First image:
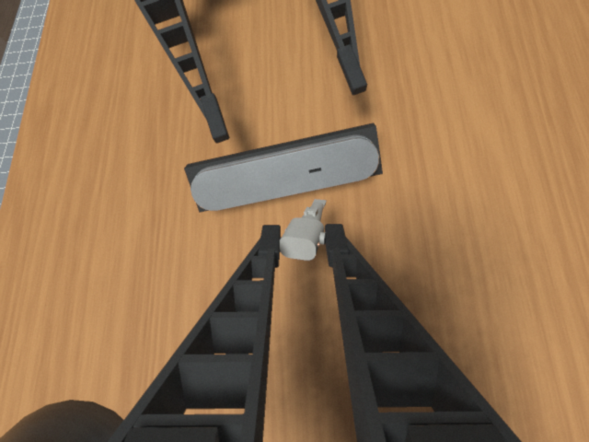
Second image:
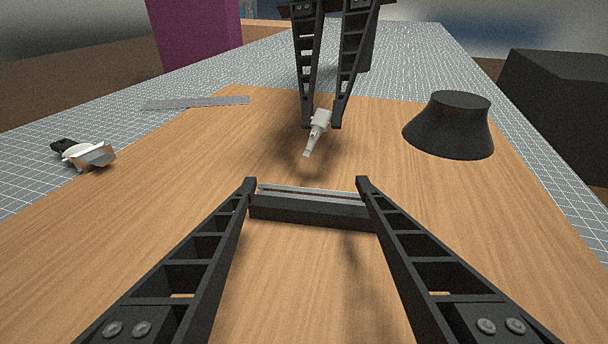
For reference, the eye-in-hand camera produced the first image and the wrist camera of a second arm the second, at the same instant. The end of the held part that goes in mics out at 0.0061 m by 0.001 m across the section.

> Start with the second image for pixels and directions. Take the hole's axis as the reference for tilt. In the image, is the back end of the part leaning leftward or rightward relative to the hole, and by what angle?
Rightward, 16°
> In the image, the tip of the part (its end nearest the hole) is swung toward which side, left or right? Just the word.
left
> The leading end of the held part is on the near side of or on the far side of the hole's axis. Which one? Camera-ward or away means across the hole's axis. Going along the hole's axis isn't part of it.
Far side
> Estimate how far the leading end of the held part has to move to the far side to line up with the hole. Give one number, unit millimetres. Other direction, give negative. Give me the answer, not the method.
-6
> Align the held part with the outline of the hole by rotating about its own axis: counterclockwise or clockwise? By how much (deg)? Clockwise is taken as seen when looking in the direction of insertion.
Counterclockwise, 12°
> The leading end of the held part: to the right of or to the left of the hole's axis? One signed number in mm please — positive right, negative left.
1
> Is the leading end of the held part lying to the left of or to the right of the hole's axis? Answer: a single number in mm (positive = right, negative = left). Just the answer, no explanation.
1
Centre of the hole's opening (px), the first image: (315, 170)
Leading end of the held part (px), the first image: (320, 200)
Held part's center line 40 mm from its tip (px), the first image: (300, 242)
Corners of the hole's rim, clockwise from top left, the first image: (309, 170), (320, 168), (321, 170), (309, 172)
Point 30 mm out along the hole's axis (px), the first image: (317, 189)
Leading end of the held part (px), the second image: (305, 156)
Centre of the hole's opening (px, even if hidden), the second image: (301, 188)
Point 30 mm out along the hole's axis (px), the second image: (305, 153)
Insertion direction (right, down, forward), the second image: [-0.12, 0.98, -0.18]
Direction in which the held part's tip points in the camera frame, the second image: [-0.39, 0.90, -0.17]
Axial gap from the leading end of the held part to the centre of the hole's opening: 29 mm
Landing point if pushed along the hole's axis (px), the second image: (301, 189)
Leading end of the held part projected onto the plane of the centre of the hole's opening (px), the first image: (317, 181)
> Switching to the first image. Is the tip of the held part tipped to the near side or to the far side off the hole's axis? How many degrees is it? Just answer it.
Near side, 3°
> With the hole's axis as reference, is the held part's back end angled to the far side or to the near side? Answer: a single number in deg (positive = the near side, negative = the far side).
-3
